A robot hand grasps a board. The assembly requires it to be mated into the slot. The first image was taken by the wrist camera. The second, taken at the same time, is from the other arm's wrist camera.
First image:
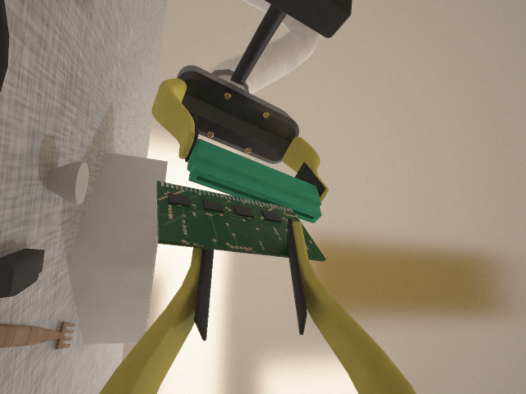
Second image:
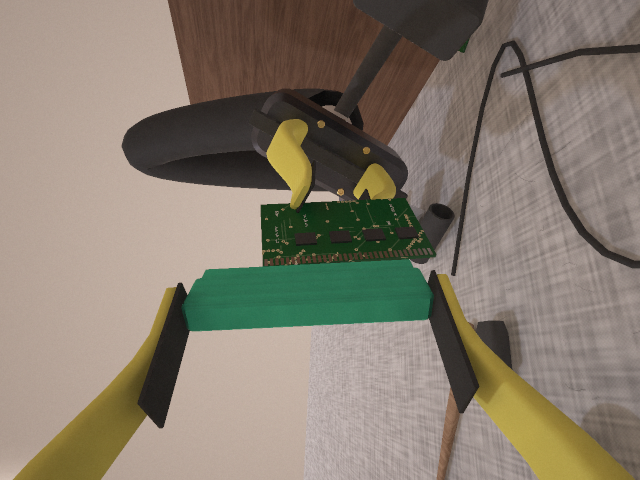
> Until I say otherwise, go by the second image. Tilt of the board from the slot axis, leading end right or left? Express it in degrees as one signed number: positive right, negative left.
5
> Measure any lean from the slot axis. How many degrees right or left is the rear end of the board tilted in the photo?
5° left.
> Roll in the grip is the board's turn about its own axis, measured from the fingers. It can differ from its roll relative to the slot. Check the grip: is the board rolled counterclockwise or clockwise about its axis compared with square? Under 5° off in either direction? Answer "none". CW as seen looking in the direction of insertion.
clockwise
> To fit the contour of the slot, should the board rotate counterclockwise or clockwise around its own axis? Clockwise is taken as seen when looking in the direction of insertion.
clockwise
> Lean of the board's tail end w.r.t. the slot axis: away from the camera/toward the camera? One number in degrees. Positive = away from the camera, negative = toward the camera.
-16
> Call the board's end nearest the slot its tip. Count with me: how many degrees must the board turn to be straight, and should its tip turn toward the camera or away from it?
16 degrees, toward the camera.
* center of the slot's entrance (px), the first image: (260, 199)
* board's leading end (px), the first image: (231, 196)
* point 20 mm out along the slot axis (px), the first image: (263, 230)
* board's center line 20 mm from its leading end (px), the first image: (241, 222)
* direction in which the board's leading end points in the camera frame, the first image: [-0.30, -0.54, 0.79]
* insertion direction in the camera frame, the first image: [-0.07, -0.71, 0.70]
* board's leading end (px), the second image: (352, 262)
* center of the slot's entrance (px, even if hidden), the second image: (308, 273)
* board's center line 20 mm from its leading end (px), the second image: (342, 228)
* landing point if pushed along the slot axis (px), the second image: (354, 269)
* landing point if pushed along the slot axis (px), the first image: (231, 188)
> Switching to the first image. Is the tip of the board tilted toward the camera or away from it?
away
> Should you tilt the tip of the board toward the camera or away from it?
toward
